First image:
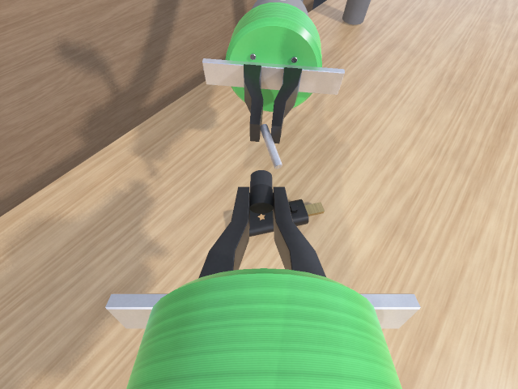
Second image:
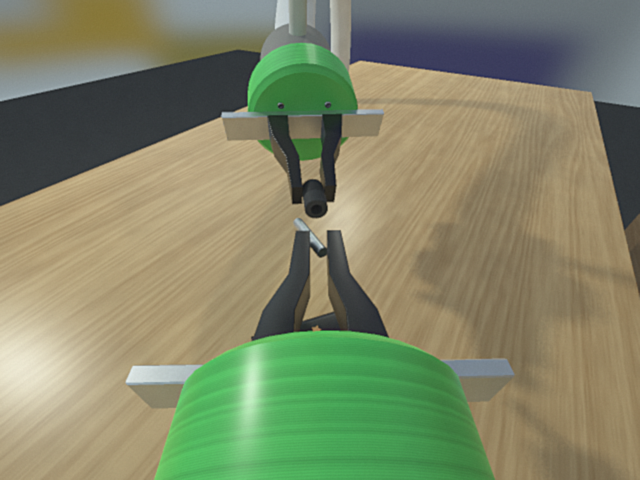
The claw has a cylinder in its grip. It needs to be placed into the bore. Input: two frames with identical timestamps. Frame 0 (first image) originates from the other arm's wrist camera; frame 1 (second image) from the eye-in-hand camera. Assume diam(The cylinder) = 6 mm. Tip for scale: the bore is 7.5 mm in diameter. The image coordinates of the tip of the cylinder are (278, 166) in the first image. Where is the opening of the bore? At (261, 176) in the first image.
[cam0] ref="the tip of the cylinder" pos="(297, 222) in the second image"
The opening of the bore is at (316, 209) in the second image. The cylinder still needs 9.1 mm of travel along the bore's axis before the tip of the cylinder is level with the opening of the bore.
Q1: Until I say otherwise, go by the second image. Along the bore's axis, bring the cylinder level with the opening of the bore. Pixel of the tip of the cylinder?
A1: (296, 213)
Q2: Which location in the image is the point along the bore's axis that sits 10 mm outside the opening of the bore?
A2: (318, 219)
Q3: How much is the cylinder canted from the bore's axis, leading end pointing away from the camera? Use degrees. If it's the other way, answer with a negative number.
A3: 9
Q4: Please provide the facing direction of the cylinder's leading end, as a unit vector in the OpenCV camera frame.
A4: [-0.41, -0.48, 0.78]
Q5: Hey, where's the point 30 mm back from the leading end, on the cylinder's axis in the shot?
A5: (318, 248)
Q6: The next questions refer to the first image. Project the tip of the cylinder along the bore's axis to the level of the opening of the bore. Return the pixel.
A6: (279, 177)
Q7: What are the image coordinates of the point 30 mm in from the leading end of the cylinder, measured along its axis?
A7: (265, 131)
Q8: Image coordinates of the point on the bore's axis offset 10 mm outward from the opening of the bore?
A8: (261, 164)
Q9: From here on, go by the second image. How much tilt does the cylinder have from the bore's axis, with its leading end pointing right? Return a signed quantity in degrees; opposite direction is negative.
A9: -18
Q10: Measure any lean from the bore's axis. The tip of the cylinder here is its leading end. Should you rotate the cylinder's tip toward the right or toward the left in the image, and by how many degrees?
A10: Toward the right, 18°
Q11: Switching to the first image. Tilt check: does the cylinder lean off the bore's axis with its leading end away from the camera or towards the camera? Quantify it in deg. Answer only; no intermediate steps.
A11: Away, 11 deg
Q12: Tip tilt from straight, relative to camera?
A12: 11° away from the camera.
